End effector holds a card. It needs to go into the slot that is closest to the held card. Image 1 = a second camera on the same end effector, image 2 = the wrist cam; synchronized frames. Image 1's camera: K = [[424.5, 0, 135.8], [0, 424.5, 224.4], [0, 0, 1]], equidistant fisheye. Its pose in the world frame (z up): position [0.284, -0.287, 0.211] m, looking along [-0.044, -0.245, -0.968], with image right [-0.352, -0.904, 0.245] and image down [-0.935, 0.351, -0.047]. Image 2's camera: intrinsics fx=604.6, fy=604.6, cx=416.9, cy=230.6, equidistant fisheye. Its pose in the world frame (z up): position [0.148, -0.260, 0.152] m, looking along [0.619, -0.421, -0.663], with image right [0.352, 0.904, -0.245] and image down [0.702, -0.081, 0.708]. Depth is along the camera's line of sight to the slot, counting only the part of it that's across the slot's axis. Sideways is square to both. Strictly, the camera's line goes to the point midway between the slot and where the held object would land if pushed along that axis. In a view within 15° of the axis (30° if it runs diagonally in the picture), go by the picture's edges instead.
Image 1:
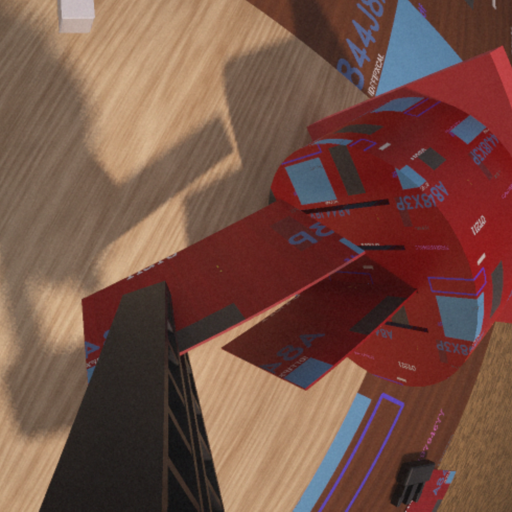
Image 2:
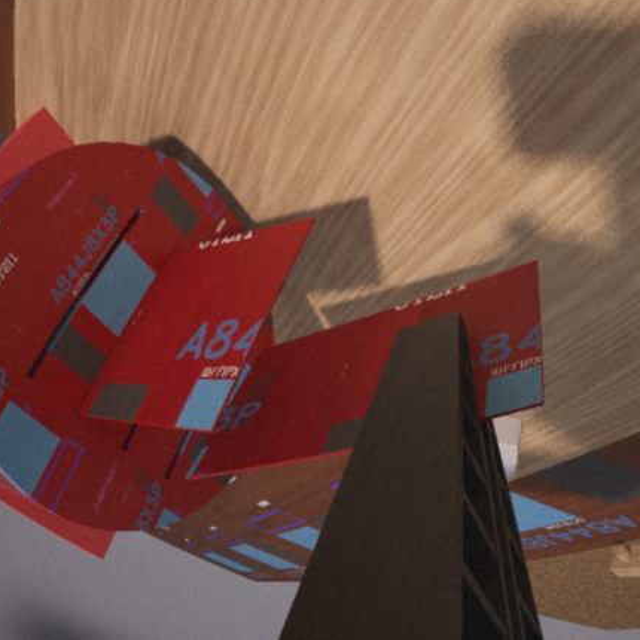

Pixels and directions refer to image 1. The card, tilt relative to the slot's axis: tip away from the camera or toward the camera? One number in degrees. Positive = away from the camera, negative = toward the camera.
-14.0
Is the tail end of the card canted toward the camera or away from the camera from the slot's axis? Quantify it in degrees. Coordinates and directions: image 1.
14.0° away
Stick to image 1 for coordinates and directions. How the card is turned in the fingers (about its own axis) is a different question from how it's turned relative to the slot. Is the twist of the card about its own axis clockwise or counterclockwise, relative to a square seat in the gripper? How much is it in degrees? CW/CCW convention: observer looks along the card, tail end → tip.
0.4° clockwise
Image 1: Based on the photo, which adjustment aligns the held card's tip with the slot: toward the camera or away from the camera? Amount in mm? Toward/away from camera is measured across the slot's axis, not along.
3.7 mm away
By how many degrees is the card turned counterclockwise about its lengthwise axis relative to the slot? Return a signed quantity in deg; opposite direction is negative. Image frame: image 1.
-16.8
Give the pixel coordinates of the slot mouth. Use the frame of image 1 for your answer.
(332, 208)
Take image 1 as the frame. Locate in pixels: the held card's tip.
(317, 221)
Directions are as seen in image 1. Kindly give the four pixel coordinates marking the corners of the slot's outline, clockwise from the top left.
(289, 211), (386, 198), (388, 204), (291, 216)
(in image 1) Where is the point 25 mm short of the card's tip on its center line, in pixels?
(254, 256)
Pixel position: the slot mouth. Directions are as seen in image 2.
(206, 394)
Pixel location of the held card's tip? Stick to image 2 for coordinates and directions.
(227, 407)
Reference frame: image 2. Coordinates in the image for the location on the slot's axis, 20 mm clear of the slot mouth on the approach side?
(254, 396)
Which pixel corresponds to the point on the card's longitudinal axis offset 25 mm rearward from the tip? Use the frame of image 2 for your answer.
(302, 388)
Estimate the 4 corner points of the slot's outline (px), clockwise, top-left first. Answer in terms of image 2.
(241, 318), (245, 321), (169, 479), (164, 476)
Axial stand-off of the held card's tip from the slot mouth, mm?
11.3 mm
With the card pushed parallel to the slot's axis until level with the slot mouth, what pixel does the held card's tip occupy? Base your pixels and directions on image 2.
(201, 406)
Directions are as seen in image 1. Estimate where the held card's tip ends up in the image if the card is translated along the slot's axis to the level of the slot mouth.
(339, 206)
